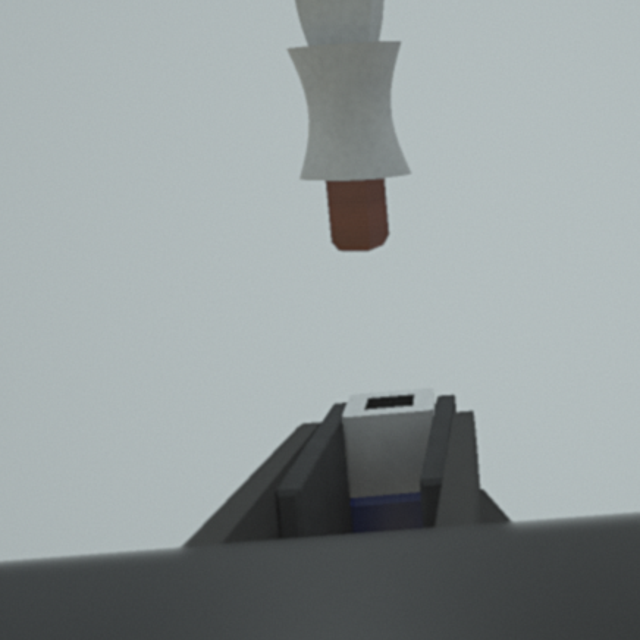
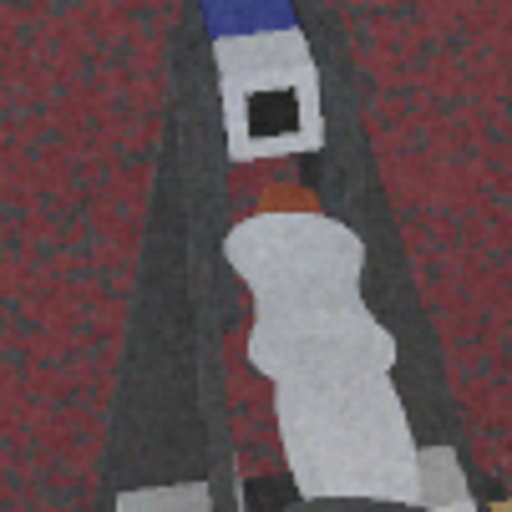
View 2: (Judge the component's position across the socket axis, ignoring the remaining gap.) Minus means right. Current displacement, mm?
1.9 mm

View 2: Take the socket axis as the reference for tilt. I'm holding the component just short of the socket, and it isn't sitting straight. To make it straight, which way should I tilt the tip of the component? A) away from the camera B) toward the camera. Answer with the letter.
A

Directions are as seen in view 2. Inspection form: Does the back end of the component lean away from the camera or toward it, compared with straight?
The back end leans 5° away from the camera.

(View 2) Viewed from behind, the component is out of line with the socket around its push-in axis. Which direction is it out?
Clockwise

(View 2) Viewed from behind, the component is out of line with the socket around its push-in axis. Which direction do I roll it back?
Counterclockwise
